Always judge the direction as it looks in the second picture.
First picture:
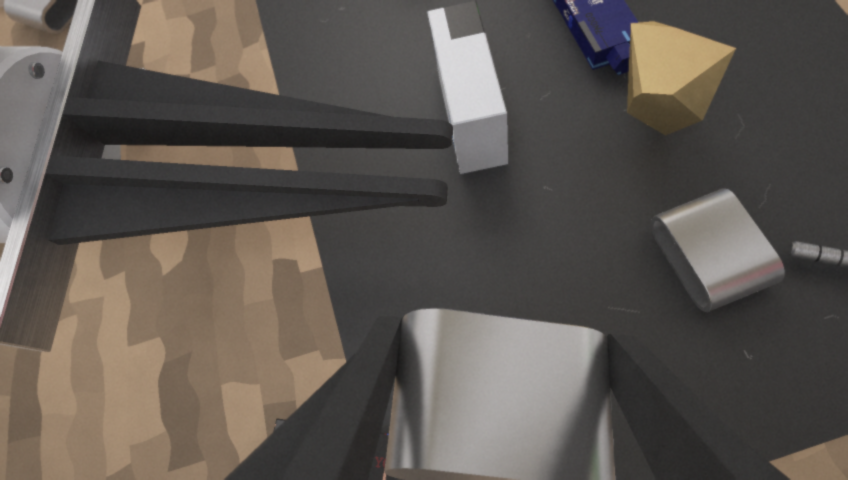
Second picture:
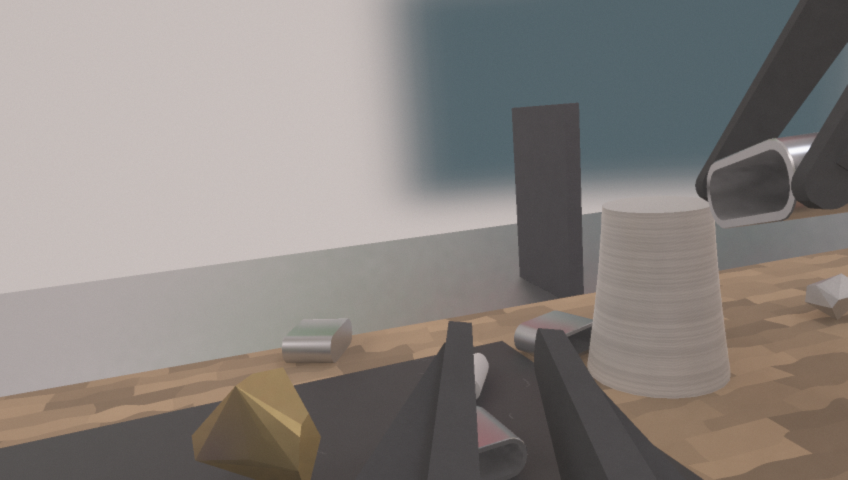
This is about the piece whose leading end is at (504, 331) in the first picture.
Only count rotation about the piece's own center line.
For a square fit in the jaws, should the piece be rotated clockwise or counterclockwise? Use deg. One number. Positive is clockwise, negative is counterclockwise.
+7

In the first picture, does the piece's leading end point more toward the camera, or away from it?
Away
